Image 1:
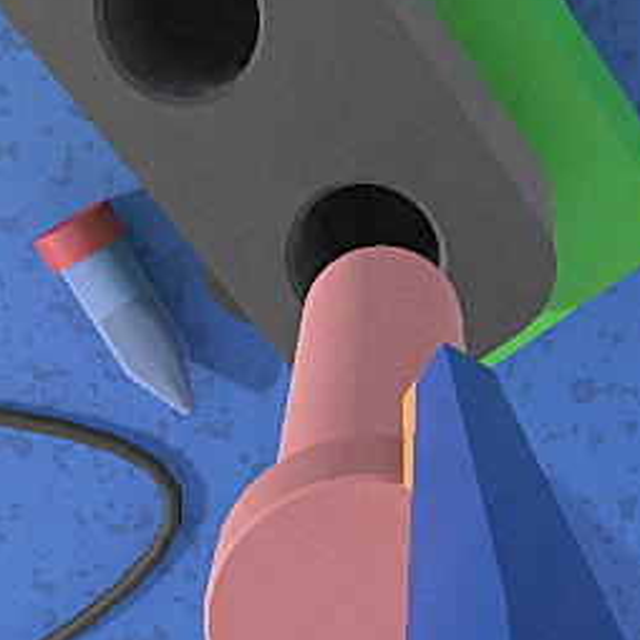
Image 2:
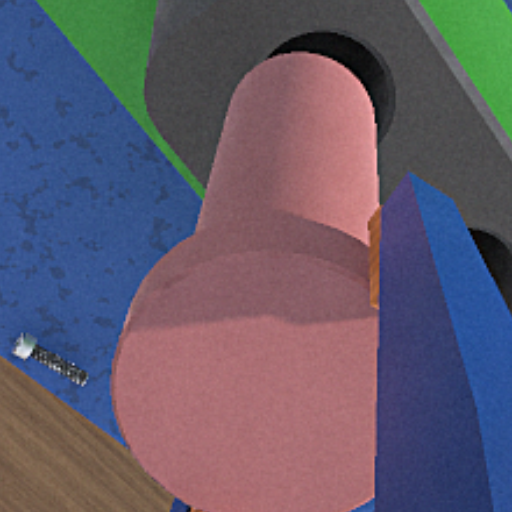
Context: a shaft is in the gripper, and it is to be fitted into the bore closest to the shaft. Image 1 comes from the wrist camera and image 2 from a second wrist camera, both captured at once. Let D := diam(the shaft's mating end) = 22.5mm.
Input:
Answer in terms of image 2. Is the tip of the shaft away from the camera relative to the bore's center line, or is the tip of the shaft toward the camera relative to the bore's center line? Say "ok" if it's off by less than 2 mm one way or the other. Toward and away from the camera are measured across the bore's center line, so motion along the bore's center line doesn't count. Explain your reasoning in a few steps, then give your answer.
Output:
Image 2: leading end at (301, 125), bore at (321, 101)
Image 1: leading end at (382, 323), bore at (365, 260)
Let g be the gap along the axis, d the offset away from image 2's camera, and s the offset to the right in image 2
s ≈ -3.8 mm
In image 2 it looks 3.1 mm out along the axis: 0.34 g + 0.94 d + 0.02 s = 3.1
In image 1 it looks 7.3 mm out along the axis: 0.29 g - 0.81 d + 0.51 s = 7.3
Solving: g = 20.5 mm, d = -4.1 mm
So: Toward
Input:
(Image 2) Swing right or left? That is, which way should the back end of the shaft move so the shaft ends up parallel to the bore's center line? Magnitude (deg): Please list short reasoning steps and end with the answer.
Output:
Leading end at (301, 125)
50 mm back along its center line: (286, 263)
If it were straight, that would be at (321, 275)
The difference has a component of 33.1 px left
At about 8.46 px/mm, that's 33.1 / 8.46 = 3.9 mm
Its back end leans asin(3.9 / 50) = 4° that way, so its leading end points right
So: 4° right
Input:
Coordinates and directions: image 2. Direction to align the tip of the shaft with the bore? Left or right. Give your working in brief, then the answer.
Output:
Leading end at (301, 125), bore at (321, 101)
Gap along the axis ≈ 20.6 mm
Pushed straight in, it lands at (295, 81)
Its miss has a component of 23.0 px left
Scale that way ≈ 6.02 px/mm
Offset = 23.0 / 6.02 = 3.8 mm
So: Right
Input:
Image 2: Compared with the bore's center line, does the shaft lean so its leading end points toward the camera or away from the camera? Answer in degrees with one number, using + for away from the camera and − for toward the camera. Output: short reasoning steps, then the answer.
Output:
Leading end at (301, 125)
50 mm back along its center line: (286, 263)
If it were straight, that would be at (321, 275)
The difference has a component of 16.7 px toward the camera
At about 7.58 px/mm, that's 16.7 / 7.58 = 2.2 mm
Its back end leans asin(2.2 / 50) = 3° that way, so its leading end points away from the camera
So: 3
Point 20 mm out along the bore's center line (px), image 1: (350, 299)
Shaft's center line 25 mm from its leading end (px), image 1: (380, 391)
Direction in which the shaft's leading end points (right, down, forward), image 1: [-0.01, -0.49, 0.87]
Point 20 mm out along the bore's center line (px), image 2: (329, 145)
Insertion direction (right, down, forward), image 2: [-0.10, -0.52, 0.85]
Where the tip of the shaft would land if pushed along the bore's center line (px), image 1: (394, 282)
